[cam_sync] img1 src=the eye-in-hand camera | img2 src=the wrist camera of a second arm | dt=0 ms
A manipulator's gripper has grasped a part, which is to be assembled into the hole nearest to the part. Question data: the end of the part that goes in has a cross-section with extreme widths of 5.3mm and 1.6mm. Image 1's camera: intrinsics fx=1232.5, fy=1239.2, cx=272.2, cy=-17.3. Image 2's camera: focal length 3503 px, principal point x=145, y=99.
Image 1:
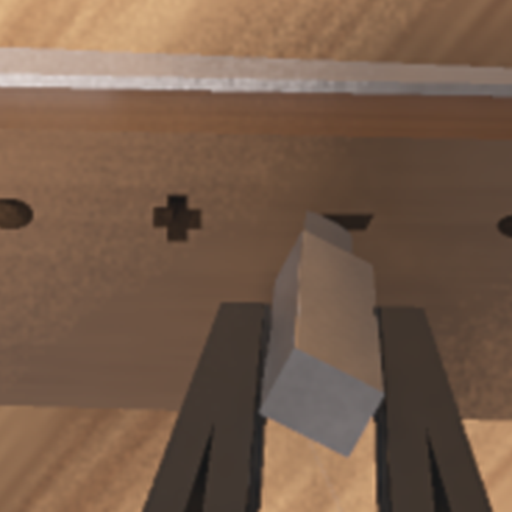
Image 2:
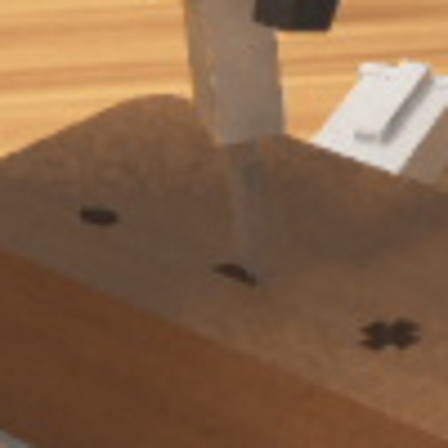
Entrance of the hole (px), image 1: x=347, y=222
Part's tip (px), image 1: x=325, y=221
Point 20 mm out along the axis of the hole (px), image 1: x=350, y=296
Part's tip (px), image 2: x=256, y=279
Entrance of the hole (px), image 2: x=237, y=273
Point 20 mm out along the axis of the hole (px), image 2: x=214, y=58
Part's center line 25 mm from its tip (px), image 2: x=227, y=7
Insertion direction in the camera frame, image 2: [0.11, 0.91, 0.41]
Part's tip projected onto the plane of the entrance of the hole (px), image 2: x=256, y=281
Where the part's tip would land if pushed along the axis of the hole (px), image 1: x=325, y=221
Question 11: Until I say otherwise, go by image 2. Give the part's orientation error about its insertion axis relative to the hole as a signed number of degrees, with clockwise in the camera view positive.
27°
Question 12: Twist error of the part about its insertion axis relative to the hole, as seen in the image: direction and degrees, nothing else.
clockwise 27°
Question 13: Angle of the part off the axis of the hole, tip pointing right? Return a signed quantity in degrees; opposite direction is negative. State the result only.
0
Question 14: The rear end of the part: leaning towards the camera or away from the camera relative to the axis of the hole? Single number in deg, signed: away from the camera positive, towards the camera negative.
0
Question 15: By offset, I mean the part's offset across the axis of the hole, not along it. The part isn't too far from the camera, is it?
No, it isn't.
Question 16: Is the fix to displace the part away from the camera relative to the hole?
Yes
